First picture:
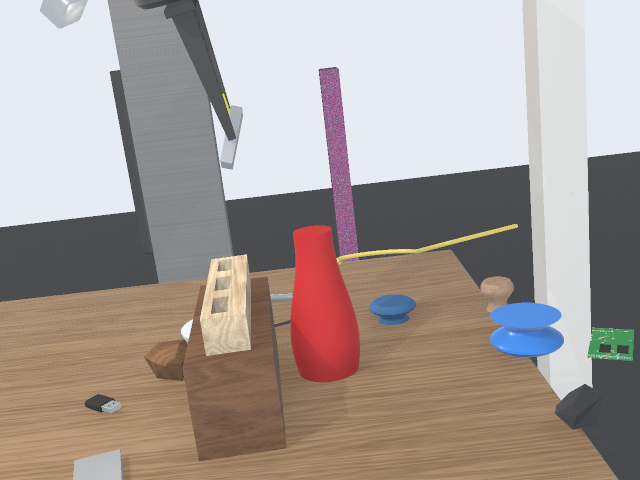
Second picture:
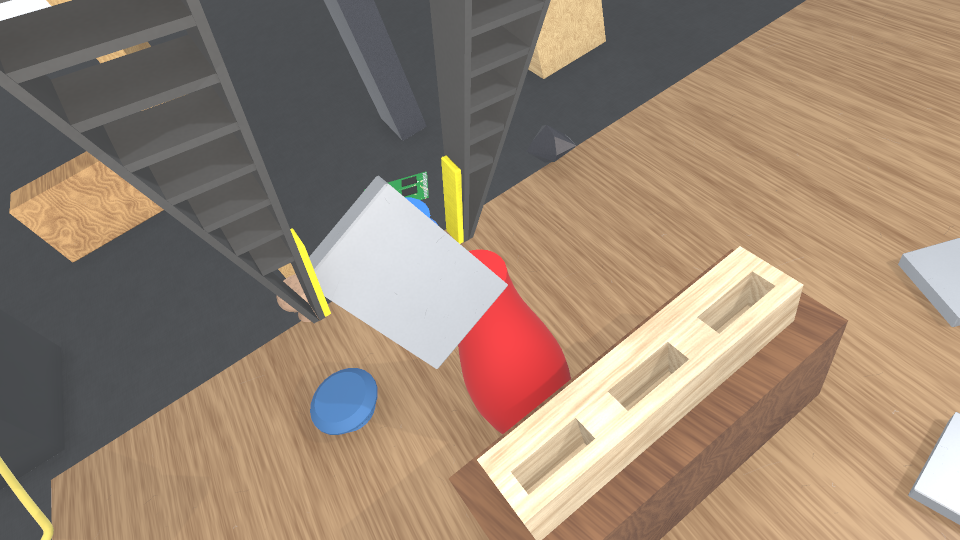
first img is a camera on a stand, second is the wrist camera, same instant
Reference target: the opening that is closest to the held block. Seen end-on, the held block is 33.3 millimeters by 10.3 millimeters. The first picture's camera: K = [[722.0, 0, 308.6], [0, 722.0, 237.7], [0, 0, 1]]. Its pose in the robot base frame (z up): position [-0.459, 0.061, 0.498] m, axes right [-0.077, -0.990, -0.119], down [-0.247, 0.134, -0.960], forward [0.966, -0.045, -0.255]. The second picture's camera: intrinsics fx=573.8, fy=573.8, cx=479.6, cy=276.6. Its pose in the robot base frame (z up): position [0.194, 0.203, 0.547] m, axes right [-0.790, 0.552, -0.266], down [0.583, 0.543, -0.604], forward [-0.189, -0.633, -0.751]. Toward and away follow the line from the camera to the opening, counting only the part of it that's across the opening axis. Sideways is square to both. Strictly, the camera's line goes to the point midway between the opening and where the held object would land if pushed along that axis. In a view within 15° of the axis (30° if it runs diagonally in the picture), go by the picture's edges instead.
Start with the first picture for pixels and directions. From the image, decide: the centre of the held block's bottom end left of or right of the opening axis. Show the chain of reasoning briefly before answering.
Bottom at [226, 165], opening at [224, 265]
Gap along the axis ≈ 88.3 mm
Pushed straight in, it lands at [240, 261]
Its miss has a component of 16.2 px right
Scale that way ≈ 1.12 px/mm
Offset = 16.2 / 1.12 = 14.5 mm
Answer: Right
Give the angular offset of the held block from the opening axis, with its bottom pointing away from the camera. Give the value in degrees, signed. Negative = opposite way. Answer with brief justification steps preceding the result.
If it were straight, the held block would be seen about 82° from end-on
It's seen about 99° from end-on
Its rear end leans 99 - 82 = 17° away from the camera, so its bottom points toward the camera
Answer: -17
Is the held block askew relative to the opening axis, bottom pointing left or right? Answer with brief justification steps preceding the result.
Bottom at [226, 165]
30 mm back along its center line: [232, 132]
If it were straight, that would be at [221, 131]
The difference has a component of 11.5 px right
At about 1.15 px/mm, that's 11.5 / 1.15 = 10.0 mm
Its rear end leans asin(10.0 / 30) = 19° that way, so its bottom points left
Answer: Left
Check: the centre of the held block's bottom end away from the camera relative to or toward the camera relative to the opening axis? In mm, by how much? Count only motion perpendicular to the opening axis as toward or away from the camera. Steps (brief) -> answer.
The first picture: bottom at [226, 165], opening at [224, 265]
The second picture: bottom at [467, 320], opening at [552, 455]
Let g be the gap along the axis, d the offset away from the first picture's camera, and s the offset to the right in the first picture
s ≈ 14.6 mm
In the first picture it looks 85.4 mm out along the axis: 0.96 g + 0.27 d = 85.4
In the second picture it looks -6.7 mm across the axis (right is positive): -0.94 d - 0.33 s = -6.7
Solving: g = 88.4 mm, d = 2.0 mm
Answer: Away, 2.0 mm
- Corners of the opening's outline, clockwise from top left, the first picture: [219, 260], [232, 258], [231, 269], [217, 271]
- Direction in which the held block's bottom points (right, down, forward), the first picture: [-0.18, 0.98, -0.08]
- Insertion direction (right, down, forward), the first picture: [0.12, 0.96, 0.25]
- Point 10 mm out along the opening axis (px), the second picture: [548, 445]
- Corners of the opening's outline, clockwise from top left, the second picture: [510, 471], [575, 417], [595, 438], [528, 495]
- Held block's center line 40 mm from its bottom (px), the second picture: [369, 247]
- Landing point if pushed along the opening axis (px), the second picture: [526, 434]
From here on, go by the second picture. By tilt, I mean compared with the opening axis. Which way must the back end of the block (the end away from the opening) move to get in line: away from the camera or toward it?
Toward it
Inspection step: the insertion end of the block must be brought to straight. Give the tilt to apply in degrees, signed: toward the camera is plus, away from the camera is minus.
-14°
